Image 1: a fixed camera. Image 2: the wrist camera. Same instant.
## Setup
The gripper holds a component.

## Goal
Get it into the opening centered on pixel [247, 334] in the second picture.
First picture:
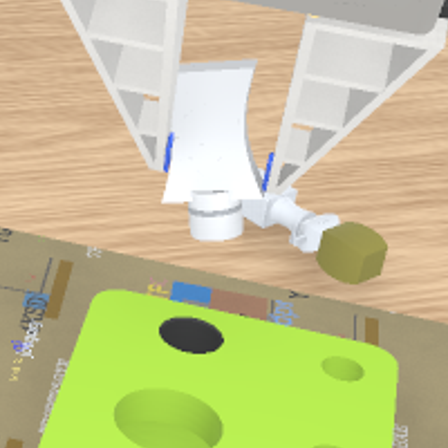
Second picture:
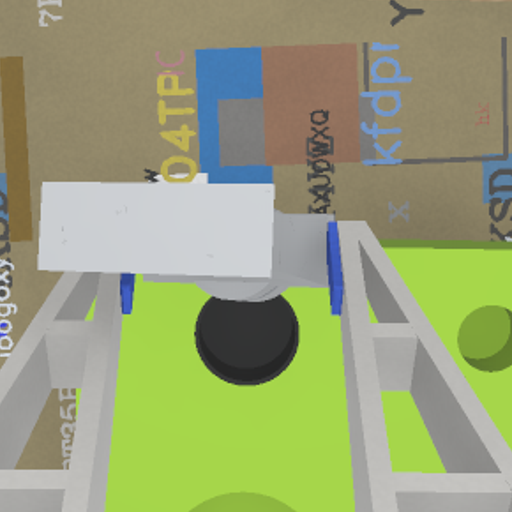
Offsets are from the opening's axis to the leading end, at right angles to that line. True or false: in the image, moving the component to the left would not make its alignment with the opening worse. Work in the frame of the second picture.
True

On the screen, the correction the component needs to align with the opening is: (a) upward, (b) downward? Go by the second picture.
(b) downward

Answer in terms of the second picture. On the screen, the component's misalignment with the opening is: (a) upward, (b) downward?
(a) upward

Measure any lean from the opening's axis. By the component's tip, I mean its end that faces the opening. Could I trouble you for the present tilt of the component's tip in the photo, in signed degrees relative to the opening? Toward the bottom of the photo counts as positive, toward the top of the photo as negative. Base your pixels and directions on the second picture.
+10°

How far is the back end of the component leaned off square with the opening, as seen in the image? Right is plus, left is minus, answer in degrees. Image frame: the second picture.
-15°

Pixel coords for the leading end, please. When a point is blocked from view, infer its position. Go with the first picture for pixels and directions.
[217, 233]

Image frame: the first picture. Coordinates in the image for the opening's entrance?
[191, 334]

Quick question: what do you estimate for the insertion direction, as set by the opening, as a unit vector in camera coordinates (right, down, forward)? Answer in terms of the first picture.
[-0.09, 0.83, 0.54]

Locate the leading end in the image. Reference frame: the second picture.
[256, 253]

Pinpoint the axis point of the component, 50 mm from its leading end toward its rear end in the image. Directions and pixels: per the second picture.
[157, 229]

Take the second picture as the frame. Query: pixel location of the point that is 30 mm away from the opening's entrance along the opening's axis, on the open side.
[249, 368]

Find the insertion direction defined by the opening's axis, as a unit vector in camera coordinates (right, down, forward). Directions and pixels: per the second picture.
[0.00, -0.10, 1.00]

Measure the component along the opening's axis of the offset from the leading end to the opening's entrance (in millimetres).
26.0 mm

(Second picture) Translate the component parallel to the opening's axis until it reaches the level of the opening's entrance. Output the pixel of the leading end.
[253, 236]

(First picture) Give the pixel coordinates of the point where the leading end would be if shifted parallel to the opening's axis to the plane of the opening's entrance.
[202, 304]
